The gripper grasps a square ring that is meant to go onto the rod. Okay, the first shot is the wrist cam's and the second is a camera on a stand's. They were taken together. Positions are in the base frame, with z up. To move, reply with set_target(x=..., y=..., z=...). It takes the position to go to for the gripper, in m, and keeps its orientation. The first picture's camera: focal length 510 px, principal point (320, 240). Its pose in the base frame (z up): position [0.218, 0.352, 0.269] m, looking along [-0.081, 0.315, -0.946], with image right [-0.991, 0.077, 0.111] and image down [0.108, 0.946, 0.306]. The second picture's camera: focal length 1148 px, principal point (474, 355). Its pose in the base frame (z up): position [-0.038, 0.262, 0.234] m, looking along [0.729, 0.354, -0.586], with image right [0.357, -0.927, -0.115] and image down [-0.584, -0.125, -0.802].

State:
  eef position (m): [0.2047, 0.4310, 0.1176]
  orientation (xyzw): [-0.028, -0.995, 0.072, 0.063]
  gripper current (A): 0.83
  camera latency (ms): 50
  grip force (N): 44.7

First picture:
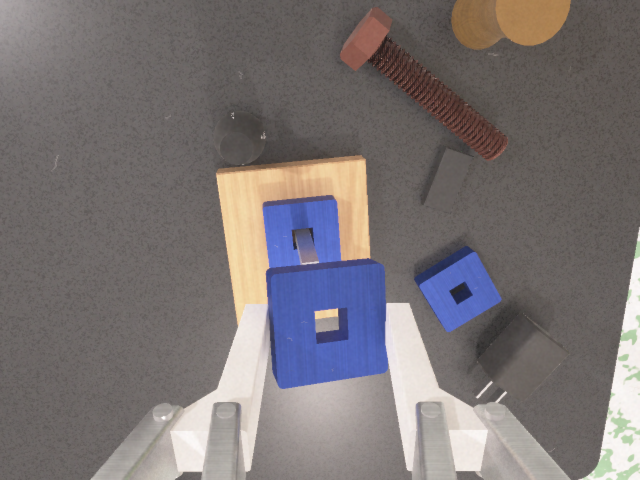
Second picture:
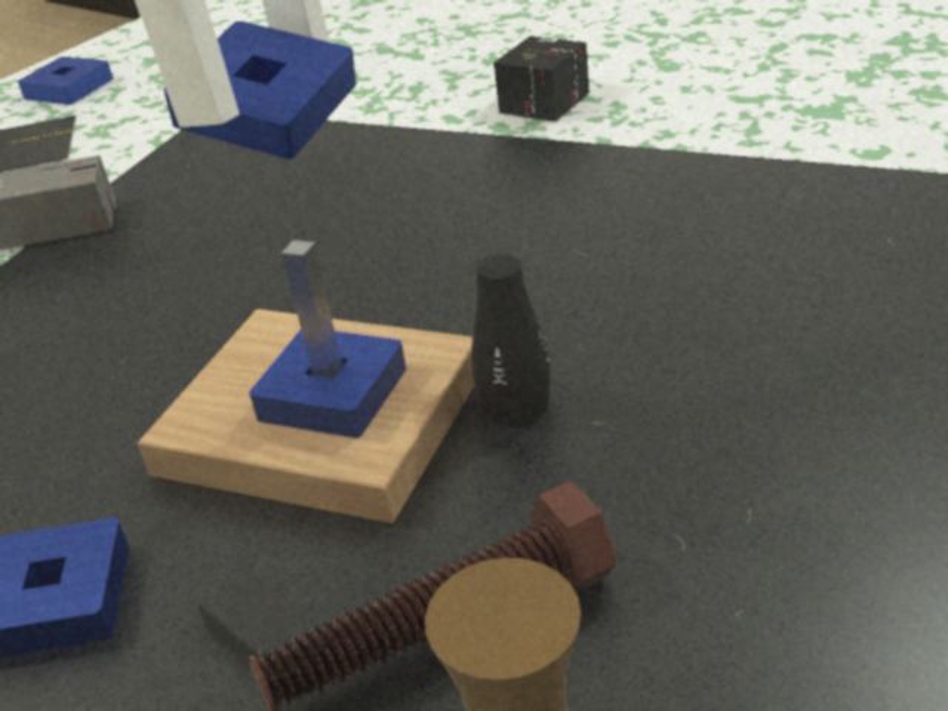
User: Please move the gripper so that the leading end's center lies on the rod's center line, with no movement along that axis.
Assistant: set_target(x=0.2045, y=0.4315, z=0.1176)

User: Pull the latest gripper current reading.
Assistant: 0.83 A
